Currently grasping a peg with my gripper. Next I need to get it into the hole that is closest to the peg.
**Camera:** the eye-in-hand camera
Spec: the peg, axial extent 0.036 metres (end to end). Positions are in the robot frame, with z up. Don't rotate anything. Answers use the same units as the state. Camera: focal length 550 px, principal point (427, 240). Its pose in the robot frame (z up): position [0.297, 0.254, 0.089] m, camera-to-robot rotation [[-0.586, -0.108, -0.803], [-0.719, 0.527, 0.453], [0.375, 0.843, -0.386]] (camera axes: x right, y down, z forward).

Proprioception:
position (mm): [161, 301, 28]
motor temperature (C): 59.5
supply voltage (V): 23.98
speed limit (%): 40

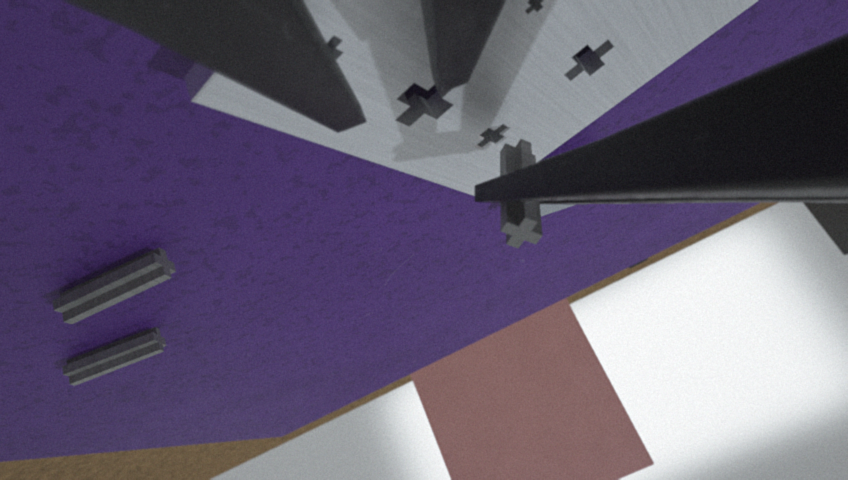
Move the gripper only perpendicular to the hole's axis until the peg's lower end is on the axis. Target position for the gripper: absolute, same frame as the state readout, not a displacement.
[163, 305, 28]

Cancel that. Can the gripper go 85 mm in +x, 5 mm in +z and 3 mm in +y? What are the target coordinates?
[246, 304, 33]
